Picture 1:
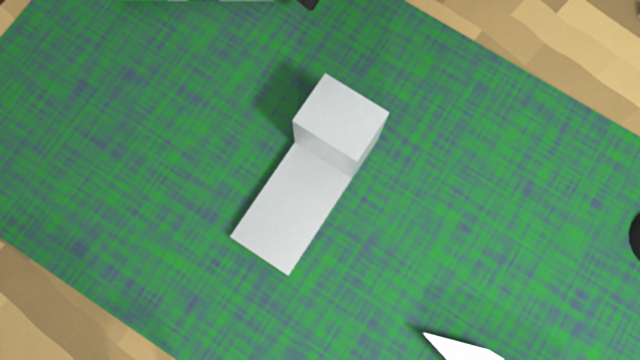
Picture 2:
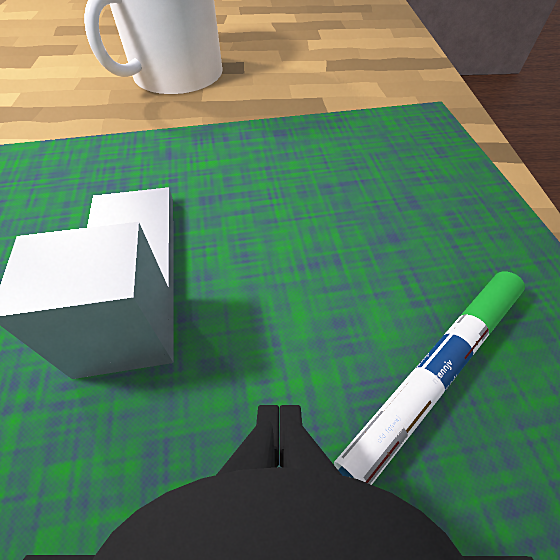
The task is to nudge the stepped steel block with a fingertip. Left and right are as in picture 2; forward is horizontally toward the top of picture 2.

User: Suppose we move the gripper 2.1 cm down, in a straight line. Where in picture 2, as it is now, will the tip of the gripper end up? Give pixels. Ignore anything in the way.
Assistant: (279, 427)

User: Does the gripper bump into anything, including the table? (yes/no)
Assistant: no

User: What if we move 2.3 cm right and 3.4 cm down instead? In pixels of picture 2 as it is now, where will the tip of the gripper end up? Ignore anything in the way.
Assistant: (331, 434)

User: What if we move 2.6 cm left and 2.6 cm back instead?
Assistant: (196, 497)

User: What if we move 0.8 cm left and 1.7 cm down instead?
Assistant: (258, 425)

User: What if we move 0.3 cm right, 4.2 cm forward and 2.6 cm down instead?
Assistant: (286, 339)

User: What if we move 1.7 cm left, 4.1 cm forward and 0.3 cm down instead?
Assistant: (241, 319)

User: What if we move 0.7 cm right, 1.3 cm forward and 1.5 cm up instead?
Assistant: (299, 364)
